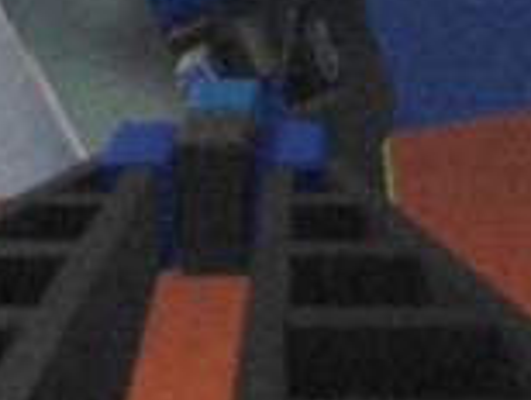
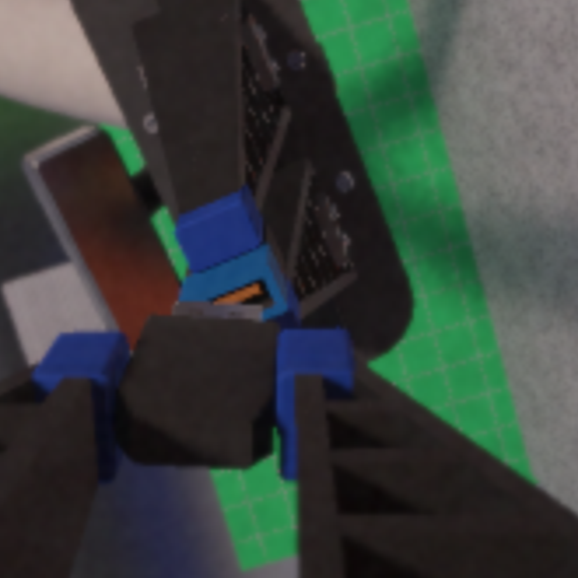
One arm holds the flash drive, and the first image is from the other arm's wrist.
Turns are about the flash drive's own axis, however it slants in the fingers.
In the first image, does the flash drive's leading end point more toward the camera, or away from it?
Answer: Toward
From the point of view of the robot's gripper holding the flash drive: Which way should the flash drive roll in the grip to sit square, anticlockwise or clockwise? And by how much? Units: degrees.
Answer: Anticlockwise, 4°
